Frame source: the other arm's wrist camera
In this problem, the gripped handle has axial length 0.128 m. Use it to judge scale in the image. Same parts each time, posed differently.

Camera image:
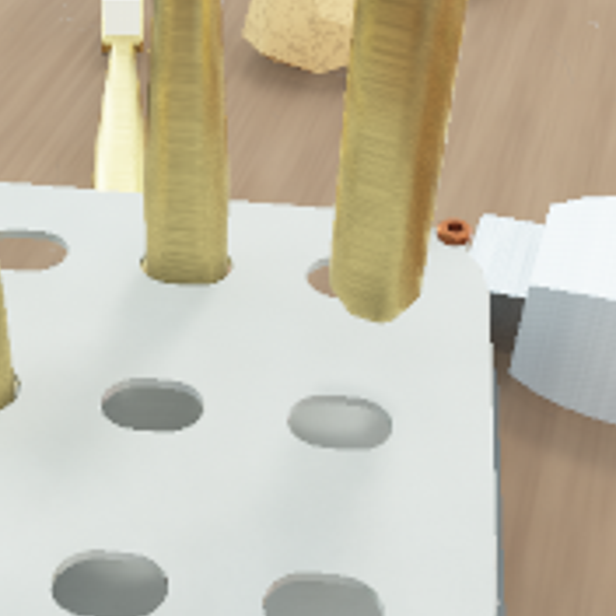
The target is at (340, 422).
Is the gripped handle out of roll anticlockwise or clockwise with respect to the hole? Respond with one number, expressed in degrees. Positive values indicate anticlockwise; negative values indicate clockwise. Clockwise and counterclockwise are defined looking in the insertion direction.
-21
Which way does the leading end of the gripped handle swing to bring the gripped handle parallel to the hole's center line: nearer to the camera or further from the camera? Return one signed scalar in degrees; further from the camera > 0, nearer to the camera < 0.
0
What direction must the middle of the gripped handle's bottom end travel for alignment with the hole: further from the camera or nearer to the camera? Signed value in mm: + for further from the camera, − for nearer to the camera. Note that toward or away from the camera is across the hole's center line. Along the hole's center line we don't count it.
-11.0
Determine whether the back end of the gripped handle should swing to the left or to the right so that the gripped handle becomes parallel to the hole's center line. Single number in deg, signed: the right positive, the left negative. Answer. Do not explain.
0

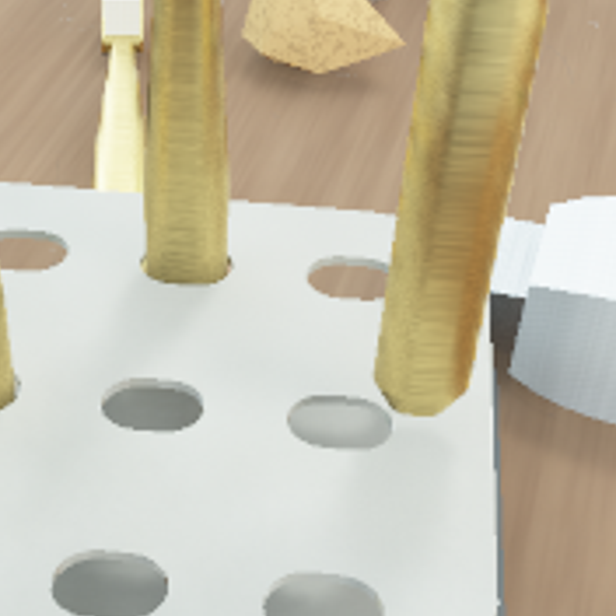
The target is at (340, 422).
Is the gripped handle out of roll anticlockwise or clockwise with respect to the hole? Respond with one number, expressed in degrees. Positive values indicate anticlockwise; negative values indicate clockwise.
6
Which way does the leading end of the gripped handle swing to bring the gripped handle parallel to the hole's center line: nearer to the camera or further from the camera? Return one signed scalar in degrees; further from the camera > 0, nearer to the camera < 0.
6
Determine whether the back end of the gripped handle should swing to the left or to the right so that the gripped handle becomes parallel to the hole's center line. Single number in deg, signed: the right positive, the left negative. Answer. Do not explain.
-1

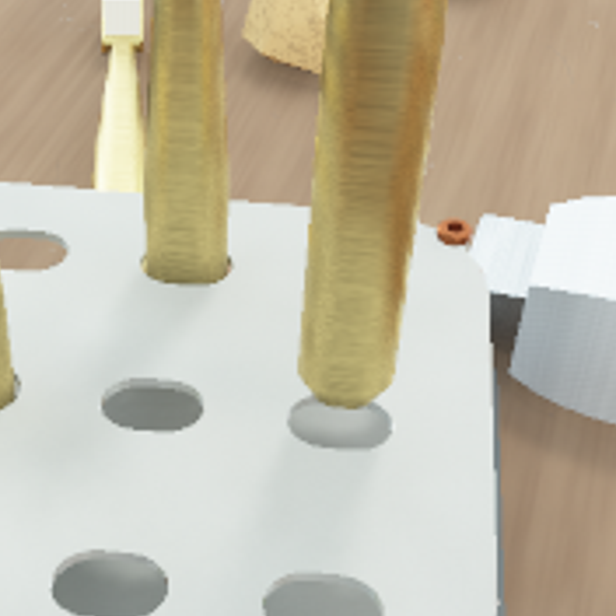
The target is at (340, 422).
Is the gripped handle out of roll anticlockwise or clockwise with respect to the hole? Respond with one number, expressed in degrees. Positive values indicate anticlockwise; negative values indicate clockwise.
0
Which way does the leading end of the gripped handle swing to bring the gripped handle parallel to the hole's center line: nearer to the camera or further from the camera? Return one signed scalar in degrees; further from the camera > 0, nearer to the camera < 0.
0
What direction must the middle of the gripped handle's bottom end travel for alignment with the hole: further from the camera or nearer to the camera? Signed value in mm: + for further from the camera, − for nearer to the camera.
0.0
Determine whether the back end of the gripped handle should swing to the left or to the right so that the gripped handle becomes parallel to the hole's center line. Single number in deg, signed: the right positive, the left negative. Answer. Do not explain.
0

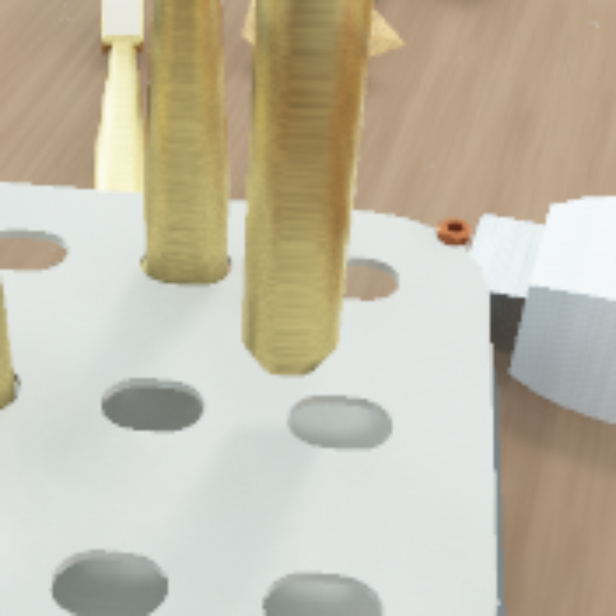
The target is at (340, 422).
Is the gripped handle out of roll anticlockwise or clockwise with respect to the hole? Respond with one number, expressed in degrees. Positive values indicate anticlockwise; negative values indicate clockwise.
5
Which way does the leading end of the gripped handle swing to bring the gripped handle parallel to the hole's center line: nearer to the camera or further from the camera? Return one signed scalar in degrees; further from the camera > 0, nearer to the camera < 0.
2
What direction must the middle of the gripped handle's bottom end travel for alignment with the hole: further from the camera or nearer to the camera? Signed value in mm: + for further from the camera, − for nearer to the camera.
-0.4

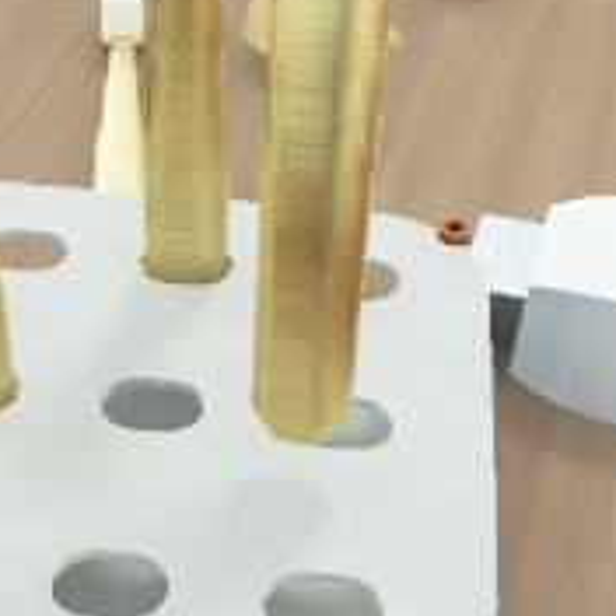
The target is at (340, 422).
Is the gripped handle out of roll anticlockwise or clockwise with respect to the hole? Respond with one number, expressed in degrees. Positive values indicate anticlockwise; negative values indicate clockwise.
-15
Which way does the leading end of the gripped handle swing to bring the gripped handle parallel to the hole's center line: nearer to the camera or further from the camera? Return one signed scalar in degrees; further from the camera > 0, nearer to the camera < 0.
12
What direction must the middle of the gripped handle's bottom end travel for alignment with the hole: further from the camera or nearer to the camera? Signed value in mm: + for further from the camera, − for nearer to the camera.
11.3
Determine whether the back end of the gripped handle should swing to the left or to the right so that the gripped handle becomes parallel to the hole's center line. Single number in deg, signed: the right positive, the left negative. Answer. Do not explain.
1

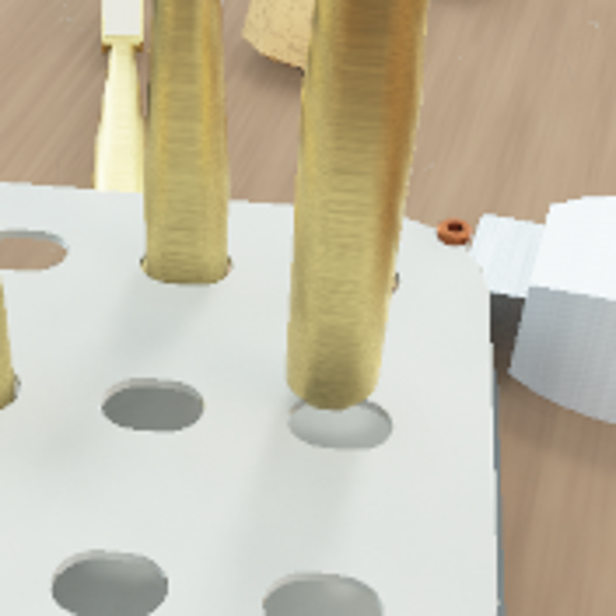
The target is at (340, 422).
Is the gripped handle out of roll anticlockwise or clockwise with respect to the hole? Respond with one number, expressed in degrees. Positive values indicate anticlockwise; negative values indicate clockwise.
-1
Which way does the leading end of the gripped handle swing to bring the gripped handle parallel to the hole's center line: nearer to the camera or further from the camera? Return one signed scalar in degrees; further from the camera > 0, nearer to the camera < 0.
-11
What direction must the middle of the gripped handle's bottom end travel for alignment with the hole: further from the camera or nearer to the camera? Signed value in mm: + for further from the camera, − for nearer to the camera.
-4.8

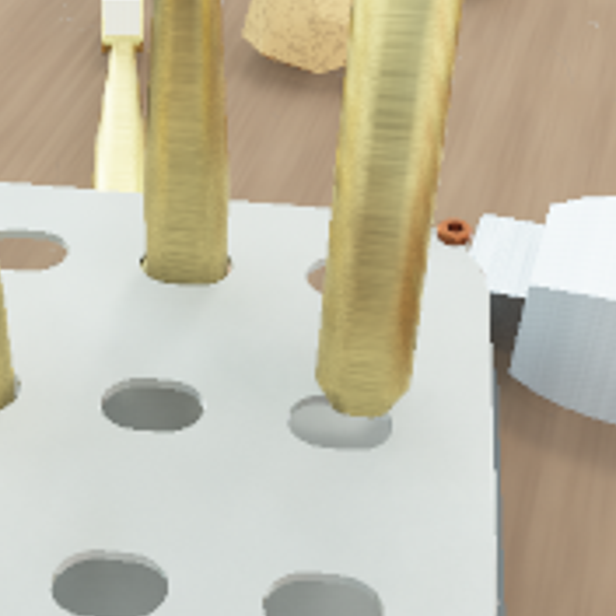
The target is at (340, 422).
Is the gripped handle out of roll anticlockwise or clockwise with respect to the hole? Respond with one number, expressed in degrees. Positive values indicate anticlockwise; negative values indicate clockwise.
0
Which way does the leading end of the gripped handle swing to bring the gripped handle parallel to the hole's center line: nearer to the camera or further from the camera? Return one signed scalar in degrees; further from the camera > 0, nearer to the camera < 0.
16

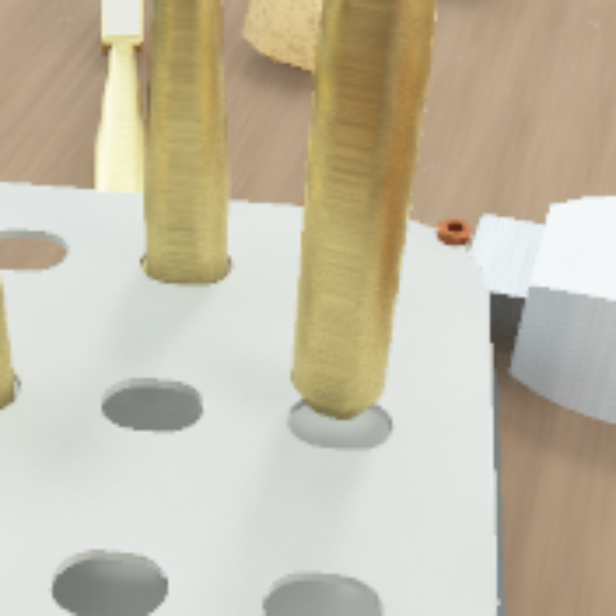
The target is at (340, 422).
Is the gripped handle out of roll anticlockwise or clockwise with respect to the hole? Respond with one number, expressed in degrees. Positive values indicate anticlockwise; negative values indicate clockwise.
-14
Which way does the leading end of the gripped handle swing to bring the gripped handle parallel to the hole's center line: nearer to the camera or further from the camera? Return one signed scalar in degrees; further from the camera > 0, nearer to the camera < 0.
0
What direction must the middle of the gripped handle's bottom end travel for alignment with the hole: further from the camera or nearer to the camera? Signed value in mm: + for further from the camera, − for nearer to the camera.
-1.7
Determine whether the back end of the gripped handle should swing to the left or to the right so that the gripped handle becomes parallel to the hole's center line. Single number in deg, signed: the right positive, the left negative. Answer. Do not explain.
0
